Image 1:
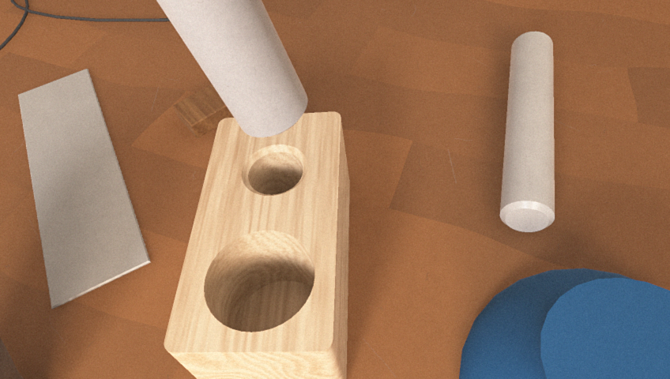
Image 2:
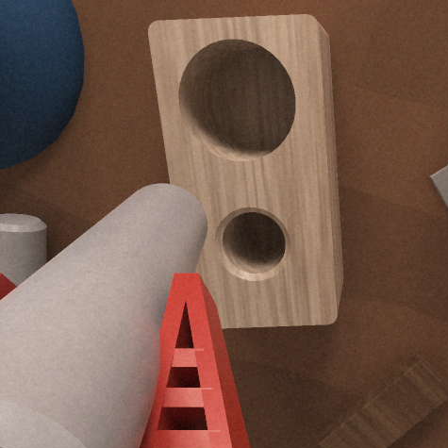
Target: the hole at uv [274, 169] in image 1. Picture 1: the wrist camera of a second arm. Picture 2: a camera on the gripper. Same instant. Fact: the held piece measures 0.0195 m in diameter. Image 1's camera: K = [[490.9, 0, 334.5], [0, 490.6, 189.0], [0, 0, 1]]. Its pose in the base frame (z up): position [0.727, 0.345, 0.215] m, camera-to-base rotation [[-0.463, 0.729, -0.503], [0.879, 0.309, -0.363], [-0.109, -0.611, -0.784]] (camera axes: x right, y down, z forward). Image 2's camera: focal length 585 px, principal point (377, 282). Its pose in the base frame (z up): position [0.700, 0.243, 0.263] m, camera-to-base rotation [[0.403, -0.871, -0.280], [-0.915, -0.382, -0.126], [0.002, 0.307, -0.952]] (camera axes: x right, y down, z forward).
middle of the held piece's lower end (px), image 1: (276, 115)
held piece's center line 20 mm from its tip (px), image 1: (242, 56)
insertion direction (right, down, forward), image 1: [0.11, 0.61, 0.78]
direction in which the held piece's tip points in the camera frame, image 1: [0.31, 0.59, 0.75]
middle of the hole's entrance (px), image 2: (252, 244)
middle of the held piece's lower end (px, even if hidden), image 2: (166, 223)
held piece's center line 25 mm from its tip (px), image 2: (149, 247)
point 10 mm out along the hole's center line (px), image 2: (246, 253)
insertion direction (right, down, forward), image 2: [0.00, -0.31, 0.95]
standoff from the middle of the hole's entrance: 41.1 mm
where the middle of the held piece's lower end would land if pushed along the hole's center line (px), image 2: (211, 194)
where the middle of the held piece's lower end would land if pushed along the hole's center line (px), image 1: (301, 204)
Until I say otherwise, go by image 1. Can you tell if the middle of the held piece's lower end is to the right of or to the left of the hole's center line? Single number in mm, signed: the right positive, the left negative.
5.3
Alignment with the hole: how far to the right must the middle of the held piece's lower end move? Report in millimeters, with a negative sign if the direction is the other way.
-5.3
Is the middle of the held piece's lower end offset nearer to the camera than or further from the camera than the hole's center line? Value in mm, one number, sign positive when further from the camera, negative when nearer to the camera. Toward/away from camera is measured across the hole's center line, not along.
-18.8
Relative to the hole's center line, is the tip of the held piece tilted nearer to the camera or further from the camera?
nearer
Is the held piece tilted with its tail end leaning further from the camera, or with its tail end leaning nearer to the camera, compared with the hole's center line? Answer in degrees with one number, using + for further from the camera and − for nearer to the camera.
3.5
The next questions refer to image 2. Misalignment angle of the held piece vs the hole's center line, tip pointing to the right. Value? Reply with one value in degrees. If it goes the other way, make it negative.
-11.6
